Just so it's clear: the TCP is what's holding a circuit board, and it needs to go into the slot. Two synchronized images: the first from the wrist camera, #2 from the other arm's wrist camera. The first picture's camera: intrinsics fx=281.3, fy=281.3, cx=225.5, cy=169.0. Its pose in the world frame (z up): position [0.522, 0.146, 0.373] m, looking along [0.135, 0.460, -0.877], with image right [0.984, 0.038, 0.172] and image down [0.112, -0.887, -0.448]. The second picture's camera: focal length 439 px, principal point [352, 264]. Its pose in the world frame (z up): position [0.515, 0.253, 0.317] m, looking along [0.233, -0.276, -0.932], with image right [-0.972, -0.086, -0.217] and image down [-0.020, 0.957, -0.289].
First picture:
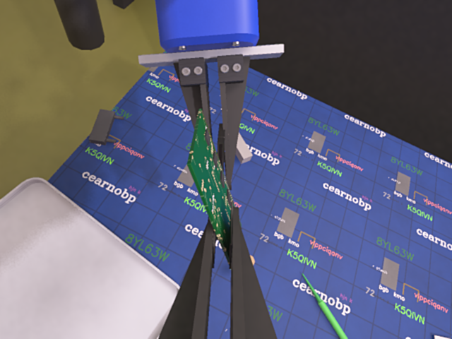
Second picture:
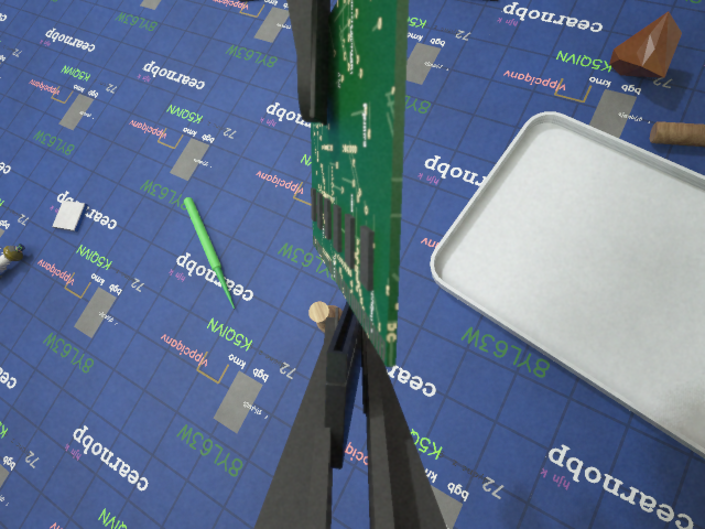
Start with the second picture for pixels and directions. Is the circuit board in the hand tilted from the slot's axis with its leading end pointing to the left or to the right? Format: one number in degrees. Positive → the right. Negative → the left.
2
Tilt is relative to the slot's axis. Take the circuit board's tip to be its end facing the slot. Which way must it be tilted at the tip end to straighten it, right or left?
left
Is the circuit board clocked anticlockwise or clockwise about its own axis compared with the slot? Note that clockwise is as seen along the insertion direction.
Anticlockwise
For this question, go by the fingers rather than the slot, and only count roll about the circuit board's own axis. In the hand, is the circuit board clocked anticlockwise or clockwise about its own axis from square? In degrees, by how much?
18° anticlockwise
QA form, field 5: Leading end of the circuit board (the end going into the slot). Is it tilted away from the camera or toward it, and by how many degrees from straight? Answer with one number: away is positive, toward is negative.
3°
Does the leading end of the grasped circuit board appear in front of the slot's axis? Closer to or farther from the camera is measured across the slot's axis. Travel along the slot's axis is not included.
Yes
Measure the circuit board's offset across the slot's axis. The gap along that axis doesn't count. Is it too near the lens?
Yes
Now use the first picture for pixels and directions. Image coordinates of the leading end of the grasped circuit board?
[222, 173]
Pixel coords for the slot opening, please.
[219, 197]
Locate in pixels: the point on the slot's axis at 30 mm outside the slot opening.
[217, 227]
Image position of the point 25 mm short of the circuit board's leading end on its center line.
[222, 196]
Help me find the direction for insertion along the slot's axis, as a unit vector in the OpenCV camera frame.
[0.02, -0.56, 0.83]
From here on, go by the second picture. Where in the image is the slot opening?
[355, 296]
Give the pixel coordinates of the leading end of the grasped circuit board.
[338, 282]
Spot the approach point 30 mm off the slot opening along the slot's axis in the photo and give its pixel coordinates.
[360, 203]
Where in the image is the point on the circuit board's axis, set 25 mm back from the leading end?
[338, 183]
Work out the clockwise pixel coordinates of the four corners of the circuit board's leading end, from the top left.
[313, 246], [318, 245], [391, 360], [382, 361]
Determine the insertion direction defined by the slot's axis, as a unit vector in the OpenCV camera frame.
[-0.04, 0.98, 0.21]
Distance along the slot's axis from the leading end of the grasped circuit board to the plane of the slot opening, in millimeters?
12 mm
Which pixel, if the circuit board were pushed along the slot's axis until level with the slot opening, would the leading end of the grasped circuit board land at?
[337, 327]
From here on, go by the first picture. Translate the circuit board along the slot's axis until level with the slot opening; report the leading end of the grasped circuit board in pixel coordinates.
[223, 163]
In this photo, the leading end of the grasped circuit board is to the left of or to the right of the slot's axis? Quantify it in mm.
1 mm right
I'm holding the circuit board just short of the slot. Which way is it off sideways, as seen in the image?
Right.
